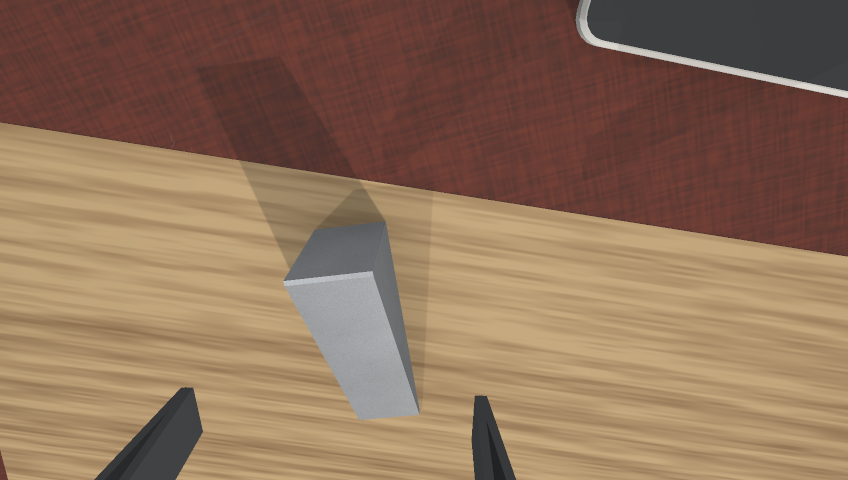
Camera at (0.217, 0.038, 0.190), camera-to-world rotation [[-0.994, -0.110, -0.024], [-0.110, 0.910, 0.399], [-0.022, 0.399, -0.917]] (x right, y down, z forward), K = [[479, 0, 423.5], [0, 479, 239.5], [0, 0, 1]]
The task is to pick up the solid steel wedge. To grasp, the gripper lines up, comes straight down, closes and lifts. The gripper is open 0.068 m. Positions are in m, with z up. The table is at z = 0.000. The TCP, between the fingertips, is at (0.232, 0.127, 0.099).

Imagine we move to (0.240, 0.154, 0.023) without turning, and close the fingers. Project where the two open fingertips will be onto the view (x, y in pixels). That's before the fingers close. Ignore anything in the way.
(266, 326) and (430, 330)

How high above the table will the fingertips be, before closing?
0.023 m

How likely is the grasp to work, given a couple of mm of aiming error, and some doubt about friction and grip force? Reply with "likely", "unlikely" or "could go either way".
likely
